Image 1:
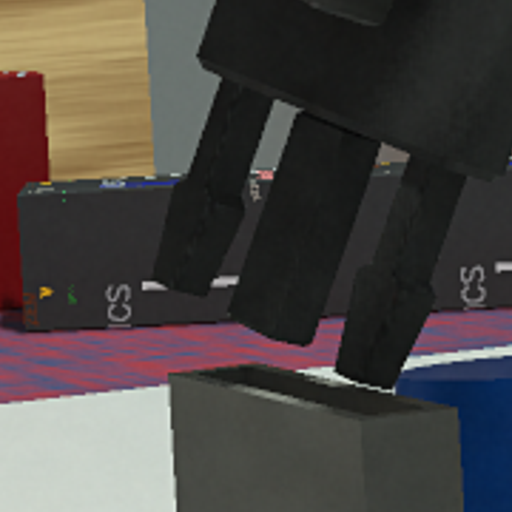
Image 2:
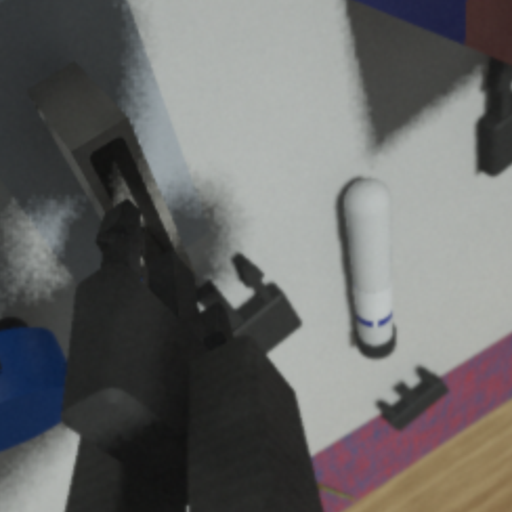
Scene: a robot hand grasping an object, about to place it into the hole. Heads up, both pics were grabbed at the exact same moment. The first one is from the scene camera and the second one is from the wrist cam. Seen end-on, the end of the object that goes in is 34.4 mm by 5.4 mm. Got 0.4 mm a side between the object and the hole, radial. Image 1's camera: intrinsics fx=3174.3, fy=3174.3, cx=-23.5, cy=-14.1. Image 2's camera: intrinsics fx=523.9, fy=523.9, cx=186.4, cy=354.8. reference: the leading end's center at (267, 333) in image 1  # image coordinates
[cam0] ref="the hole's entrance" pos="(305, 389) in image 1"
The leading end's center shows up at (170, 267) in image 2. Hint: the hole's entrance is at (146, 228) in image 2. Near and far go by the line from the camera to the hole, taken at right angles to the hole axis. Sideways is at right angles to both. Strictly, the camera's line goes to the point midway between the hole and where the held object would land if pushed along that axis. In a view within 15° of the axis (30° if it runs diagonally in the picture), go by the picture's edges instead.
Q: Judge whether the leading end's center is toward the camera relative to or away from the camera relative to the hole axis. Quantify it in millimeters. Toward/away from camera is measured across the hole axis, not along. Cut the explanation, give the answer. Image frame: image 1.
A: Away, 5.7 mm
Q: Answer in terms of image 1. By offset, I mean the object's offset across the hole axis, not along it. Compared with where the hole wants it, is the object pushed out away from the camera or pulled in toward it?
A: Pushed out
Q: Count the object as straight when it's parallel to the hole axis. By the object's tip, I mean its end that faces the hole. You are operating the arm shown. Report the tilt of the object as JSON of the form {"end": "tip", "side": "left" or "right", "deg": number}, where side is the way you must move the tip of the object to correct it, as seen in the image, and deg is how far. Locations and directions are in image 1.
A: {"end": "tip", "side": "right", "deg": 22}
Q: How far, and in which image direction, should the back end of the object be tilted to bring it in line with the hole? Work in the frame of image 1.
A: 22° to the left
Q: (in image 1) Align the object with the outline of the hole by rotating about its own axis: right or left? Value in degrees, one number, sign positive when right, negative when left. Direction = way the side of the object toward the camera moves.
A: -15
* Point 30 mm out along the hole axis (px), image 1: (286, 71)
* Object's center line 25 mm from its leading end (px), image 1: (353, 87)
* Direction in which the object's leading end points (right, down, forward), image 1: [-0.32, 0.95, 0.05]
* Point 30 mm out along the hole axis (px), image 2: (231, 339)
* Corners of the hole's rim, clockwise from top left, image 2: (86, 155), (122, 134), (189, 282), (164, 298)
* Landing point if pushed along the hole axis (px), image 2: (160, 253)
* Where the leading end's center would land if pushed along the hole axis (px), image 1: (270, 382)
